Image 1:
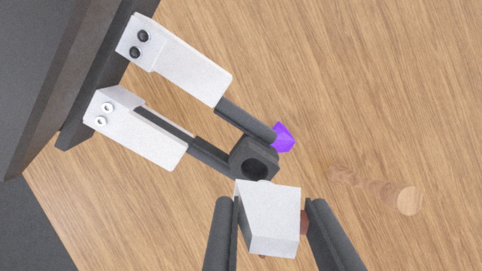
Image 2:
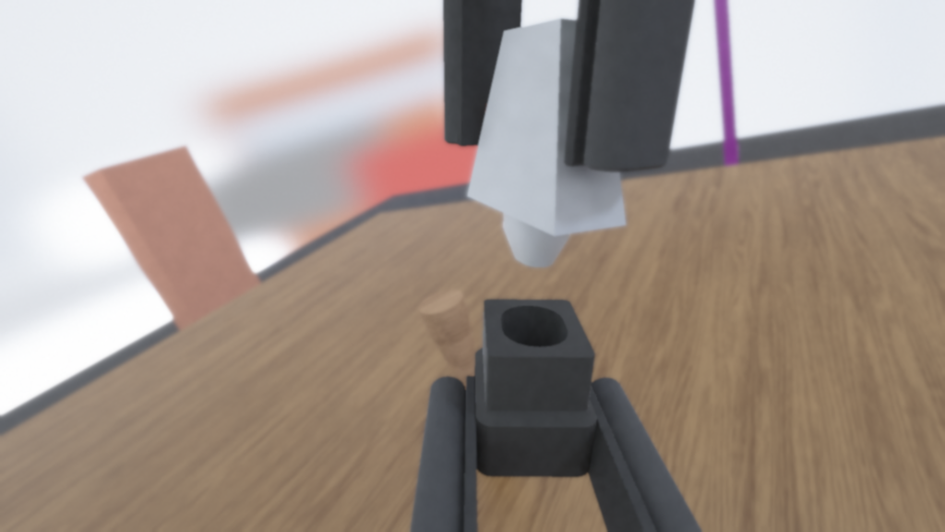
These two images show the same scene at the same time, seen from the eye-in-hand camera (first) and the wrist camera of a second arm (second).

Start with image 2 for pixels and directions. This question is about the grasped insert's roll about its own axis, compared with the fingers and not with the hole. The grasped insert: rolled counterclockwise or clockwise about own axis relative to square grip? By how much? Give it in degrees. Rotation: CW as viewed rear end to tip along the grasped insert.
Clockwise, 7°
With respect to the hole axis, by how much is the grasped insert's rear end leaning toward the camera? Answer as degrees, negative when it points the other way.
0
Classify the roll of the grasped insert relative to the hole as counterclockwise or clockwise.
Counterclockwise
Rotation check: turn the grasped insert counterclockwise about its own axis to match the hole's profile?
No
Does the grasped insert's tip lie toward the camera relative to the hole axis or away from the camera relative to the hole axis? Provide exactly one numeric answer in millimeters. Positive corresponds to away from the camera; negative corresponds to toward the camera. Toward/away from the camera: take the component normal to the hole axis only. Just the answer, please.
+5
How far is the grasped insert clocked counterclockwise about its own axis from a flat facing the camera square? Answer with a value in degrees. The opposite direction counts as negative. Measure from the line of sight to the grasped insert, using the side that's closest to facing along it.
+35
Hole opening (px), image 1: (254, 170)
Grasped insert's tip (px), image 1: (263, 185)
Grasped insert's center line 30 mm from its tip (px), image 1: (271, 234)
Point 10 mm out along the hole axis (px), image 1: (255, 180)
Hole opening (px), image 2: (533, 324)
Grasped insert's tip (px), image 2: (533, 259)
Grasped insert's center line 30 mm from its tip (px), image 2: (546, 68)
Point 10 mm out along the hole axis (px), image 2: (537, 270)
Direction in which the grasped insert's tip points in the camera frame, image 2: [-0.01, 0.93, 0.36]
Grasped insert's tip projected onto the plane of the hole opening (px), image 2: (530, 312)
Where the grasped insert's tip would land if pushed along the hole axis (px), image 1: (262, 174)
